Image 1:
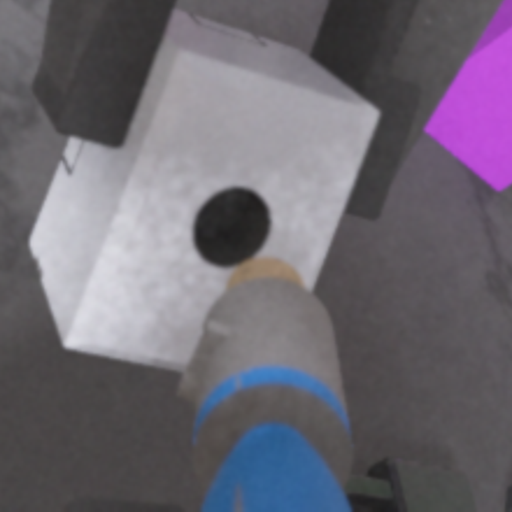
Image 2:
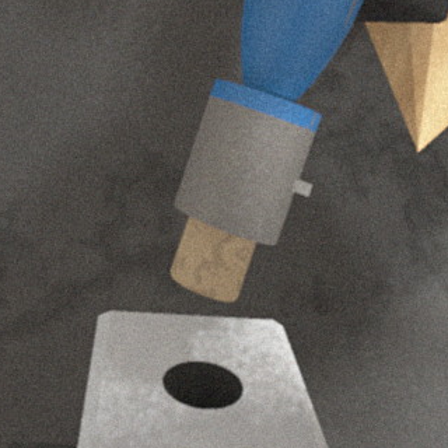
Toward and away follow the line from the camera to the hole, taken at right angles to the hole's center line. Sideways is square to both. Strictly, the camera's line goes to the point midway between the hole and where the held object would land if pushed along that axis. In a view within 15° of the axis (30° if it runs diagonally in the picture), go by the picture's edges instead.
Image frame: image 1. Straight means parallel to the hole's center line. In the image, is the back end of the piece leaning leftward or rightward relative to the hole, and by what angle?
Leftward, 17.2°

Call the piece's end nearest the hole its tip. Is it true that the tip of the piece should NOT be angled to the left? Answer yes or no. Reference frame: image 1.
no

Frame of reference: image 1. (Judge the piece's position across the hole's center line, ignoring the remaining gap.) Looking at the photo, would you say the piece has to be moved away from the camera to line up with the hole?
No

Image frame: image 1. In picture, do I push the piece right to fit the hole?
Yes
